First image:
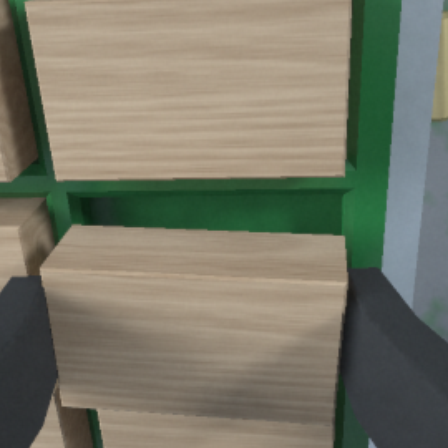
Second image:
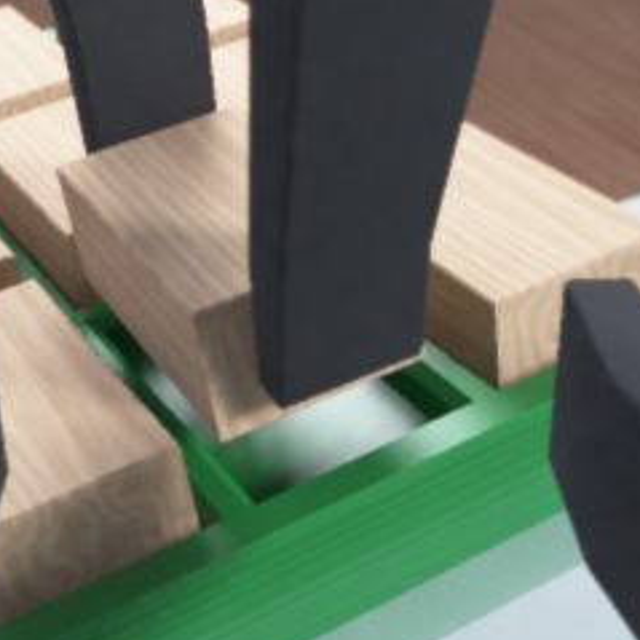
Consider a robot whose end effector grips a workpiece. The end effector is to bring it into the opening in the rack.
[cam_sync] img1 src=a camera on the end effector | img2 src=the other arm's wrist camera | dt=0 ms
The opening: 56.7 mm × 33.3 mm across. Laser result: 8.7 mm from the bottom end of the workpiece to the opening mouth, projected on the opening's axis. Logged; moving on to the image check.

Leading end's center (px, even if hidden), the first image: [207, 298]
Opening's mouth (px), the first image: [212, 270]
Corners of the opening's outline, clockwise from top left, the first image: [76, 200], [345, 197], [339, 336], [98, 333]
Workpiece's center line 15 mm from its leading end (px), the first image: [196, 335]
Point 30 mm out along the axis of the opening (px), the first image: [192, 342]
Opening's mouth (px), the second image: [263, 358]
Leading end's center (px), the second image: [242, 316]
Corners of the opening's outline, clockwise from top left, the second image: [97, 321], [270, 251], [455, 400], [254, 494]
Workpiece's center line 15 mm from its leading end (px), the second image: [224, 230]
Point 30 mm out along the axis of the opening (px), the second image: [232, 186]
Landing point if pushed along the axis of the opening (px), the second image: [251, 363]
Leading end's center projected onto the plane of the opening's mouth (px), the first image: [212, 279]
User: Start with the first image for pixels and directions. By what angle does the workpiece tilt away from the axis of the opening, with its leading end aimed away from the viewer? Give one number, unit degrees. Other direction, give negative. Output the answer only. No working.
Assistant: -0.5
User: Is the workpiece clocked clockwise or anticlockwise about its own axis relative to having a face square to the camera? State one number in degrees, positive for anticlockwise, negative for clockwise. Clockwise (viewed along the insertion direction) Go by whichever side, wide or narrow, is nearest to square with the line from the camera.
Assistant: 15.0
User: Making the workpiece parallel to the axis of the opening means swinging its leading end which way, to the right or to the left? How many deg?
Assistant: 0.5° left
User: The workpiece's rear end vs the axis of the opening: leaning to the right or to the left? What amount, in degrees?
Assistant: 0.5° left
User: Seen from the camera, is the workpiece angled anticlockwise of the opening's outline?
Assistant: No
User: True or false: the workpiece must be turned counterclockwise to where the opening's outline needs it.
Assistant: True
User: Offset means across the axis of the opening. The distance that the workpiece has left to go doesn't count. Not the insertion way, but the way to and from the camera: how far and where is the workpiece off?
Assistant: 2 mm too far from the camera
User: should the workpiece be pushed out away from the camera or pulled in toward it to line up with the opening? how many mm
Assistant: pulled in toward the camera, 2 mm
